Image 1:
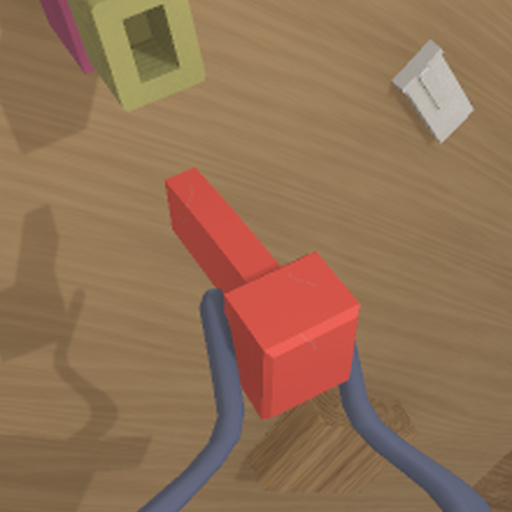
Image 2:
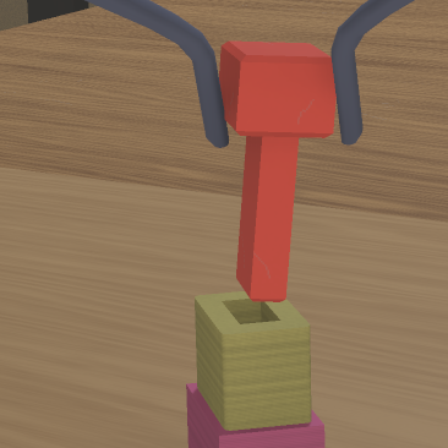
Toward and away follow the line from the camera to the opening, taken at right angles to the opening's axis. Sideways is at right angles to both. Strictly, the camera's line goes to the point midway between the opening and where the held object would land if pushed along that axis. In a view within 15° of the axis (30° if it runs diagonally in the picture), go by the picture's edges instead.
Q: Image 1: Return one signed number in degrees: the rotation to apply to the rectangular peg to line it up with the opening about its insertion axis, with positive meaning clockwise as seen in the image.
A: -4

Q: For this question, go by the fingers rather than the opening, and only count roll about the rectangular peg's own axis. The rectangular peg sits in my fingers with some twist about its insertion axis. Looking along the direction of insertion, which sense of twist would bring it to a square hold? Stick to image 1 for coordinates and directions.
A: Clockwise

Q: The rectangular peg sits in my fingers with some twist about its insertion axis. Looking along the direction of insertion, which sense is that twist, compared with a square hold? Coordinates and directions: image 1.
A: Counterclockwise

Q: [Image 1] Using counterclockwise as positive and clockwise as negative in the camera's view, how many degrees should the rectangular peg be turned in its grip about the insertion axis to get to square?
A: -21°

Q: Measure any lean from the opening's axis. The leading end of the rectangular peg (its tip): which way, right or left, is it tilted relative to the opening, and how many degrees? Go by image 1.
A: Left, 5°

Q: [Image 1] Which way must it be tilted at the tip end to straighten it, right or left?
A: right

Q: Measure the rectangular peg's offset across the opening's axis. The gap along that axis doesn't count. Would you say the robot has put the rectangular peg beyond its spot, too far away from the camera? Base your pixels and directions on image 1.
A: Yes

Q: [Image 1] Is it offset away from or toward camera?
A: Away

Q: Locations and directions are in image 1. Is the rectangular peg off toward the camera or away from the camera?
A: away from the camera
